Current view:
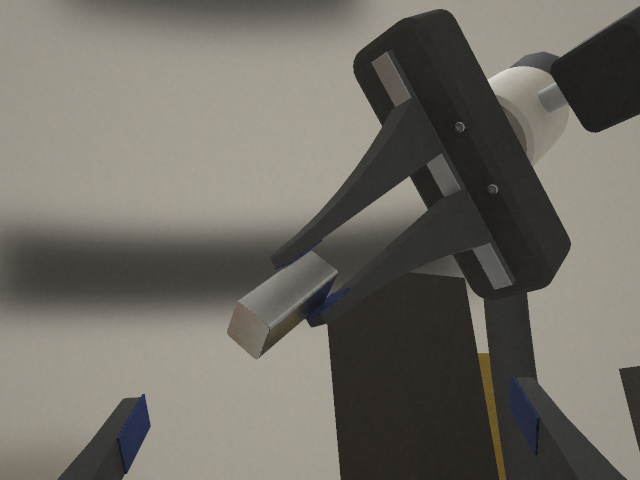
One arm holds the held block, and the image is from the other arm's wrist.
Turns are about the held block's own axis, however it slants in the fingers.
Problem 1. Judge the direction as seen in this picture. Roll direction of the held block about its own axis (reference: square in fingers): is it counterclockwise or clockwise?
counterclockwise
